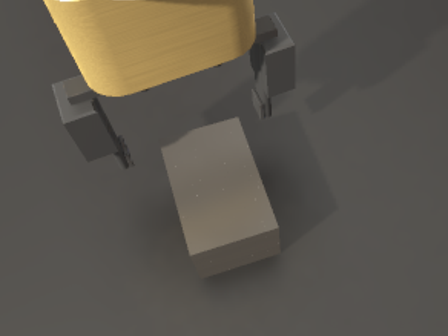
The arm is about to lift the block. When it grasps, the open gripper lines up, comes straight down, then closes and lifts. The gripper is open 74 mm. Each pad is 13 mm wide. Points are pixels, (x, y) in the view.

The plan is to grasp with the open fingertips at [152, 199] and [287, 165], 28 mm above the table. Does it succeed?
Yes
